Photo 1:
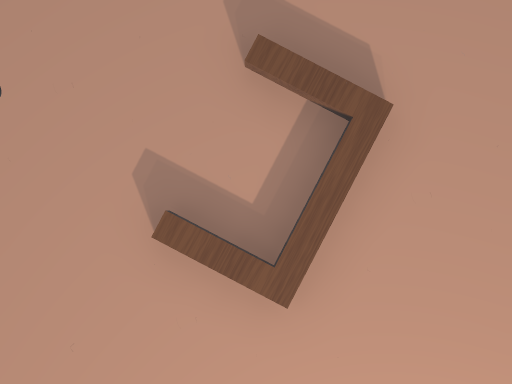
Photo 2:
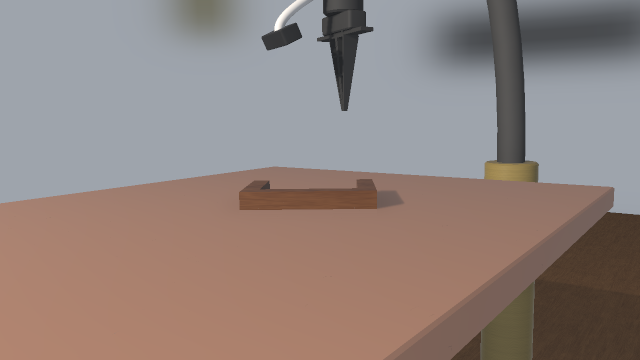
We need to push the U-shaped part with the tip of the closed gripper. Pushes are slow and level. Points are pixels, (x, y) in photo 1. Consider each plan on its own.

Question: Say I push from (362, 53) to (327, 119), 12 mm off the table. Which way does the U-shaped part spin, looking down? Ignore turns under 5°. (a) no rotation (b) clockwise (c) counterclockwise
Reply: a

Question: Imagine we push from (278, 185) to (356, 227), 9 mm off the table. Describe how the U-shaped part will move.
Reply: It slides, and turns counterclockwise by about 10° (seen from above).

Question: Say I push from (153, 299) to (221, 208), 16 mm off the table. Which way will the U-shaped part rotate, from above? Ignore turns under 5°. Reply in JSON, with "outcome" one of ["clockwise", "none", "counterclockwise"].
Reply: {"outcome": "clockwise"}

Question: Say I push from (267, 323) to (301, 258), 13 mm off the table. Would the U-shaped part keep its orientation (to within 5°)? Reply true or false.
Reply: false

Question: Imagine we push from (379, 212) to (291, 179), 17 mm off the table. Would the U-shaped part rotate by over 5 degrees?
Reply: No

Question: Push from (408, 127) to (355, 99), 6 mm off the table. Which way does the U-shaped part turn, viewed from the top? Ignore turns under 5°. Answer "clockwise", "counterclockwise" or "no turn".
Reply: counterclockwise

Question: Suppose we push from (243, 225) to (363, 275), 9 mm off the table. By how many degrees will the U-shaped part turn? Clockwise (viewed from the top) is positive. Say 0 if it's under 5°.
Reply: -31

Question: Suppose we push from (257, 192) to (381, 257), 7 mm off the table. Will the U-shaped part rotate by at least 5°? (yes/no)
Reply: yes

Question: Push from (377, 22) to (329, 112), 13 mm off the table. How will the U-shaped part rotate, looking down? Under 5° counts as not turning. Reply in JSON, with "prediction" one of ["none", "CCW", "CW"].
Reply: {"prediction": "none"}

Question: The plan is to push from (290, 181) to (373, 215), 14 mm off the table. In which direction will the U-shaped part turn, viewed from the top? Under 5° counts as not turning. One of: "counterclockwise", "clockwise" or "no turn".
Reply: no turn
